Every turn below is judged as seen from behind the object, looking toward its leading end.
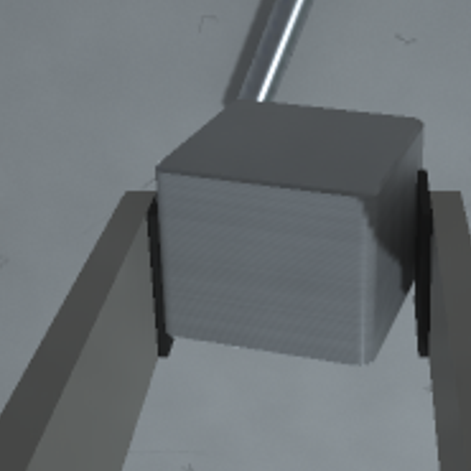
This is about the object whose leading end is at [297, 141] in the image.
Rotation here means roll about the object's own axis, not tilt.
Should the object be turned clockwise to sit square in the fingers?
Yes
